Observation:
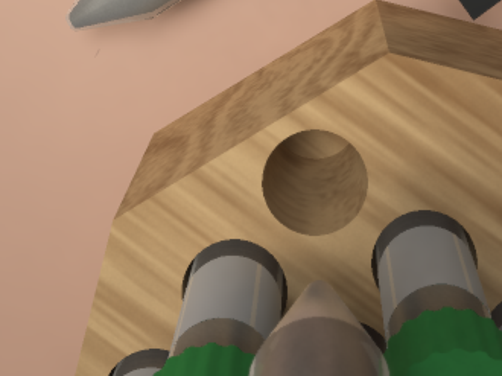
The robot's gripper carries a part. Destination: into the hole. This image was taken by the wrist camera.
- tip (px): [319, 295]
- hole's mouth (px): [314, 182]
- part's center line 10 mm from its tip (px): [319, 333]
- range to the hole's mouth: 21.3 cm
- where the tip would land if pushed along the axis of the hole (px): [319, 182]
